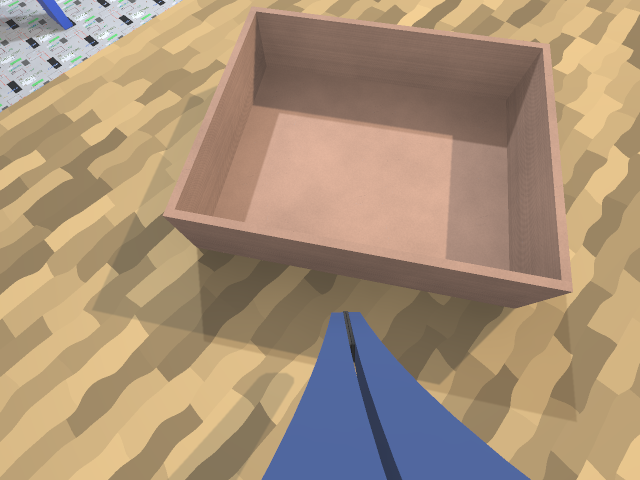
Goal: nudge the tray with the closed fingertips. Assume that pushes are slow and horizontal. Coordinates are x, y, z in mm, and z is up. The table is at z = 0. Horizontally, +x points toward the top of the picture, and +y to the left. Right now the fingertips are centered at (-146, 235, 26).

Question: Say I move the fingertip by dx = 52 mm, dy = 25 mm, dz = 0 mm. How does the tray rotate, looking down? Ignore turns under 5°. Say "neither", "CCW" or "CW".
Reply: CW

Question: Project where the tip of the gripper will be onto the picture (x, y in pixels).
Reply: (291, 209)

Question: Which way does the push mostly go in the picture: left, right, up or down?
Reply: up

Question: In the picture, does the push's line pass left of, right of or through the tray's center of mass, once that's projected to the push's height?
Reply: Left of it

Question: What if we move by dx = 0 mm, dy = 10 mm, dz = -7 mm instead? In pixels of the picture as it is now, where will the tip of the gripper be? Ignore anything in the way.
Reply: (322, 320)

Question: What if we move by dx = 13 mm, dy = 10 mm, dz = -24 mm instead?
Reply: (322, 299)

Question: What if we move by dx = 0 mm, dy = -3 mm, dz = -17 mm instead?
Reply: (349, 323)

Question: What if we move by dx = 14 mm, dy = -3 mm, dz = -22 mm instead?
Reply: (347, 295)
